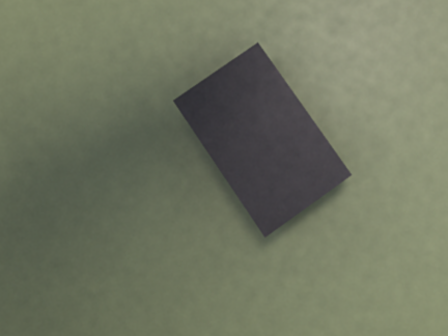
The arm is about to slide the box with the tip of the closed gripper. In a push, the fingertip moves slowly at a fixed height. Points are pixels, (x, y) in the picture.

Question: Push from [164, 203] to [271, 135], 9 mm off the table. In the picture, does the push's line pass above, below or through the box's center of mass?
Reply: Through it

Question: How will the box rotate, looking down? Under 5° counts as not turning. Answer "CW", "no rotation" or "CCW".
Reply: no rotation
